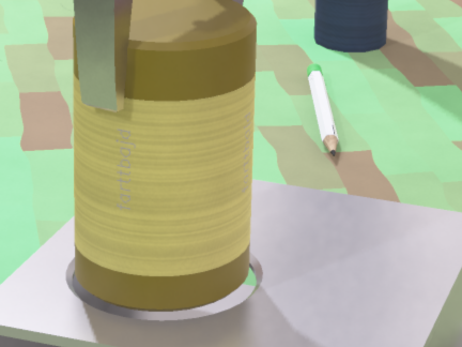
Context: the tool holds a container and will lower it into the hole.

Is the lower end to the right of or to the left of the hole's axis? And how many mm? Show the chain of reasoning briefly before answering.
Lower end at (162, 272), hole at (165, 272)
Gap along the axis ≈ 1.0 mm
Pushed straight in, it lands at (162, 275)
Its miss has a component of 2.6 px left
Scale that way ≈ 3.02 px/mm
Offset = 2.6 / 3.02 = 0.9 mm
=> Left, 0.9 mm

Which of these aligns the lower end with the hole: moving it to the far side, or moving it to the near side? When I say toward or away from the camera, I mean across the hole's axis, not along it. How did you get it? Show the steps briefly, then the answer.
Lower end at (162, 272), hole at (165, 272)
Gap along the axis ≈ 1.0 mm
Pushed straight in, it lands at (162, 275)
Its miss has a component of 3.1 px to the near side
Scale that way ≈ 1.39 px/mm
Offset = 3.1 / 1.39 = 2.2 mm
=> Far side
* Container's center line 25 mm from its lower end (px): (163, 204)
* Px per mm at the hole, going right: 3.0
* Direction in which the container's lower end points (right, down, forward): [-0.06, 0.94, 0.33]
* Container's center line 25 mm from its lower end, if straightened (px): (163, 204)
